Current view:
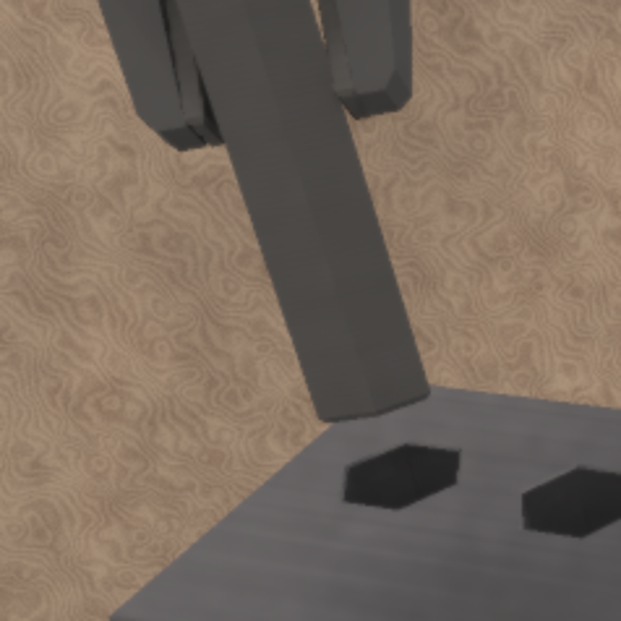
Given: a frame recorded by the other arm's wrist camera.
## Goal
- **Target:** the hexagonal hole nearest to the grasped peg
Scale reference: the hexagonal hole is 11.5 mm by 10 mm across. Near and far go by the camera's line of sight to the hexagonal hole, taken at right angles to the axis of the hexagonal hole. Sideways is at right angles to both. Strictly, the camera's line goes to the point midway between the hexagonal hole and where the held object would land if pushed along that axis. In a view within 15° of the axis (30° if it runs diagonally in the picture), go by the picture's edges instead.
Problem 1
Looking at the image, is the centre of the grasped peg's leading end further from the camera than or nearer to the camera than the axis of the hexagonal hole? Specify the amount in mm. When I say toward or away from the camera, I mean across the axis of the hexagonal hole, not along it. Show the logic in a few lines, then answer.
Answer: Tip at (376,406), hexagonal hole at (401,474)
Gap along the axis ≈ 9.8 mm
Pushed straight in, it lands at (406,502)
Its miss has a component of 28.5 px nearer to the camera
Scale that way ≈ 5.78 px/mm
Offset = 28.5 / 5.78 = 4.9 mm
Answer: Nearer, 4.9 mm
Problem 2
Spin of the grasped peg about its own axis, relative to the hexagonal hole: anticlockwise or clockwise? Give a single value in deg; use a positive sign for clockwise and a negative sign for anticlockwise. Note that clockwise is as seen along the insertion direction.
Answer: -10
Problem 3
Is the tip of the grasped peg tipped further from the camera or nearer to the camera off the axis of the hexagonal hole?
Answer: Nearer
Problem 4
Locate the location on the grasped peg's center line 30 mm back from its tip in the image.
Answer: (255,31)
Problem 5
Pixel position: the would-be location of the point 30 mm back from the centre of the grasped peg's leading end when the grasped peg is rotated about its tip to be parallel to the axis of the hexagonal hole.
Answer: (263,44)
